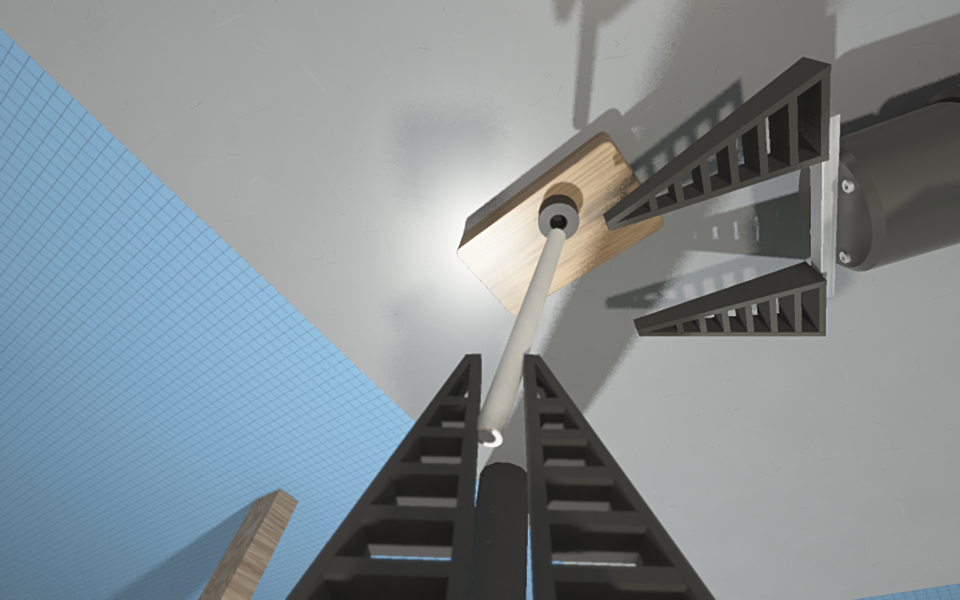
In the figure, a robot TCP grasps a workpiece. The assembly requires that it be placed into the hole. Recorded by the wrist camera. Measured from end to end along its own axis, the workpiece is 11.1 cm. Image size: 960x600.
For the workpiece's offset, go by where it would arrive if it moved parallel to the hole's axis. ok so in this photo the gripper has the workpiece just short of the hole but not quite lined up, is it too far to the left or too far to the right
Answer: too far to the left
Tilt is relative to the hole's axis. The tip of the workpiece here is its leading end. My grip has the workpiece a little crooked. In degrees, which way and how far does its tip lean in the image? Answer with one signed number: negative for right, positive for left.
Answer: -10°
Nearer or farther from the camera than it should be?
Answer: nearer
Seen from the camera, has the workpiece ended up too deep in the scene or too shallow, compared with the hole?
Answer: Too shallow
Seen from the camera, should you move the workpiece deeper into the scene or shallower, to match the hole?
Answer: Deeper
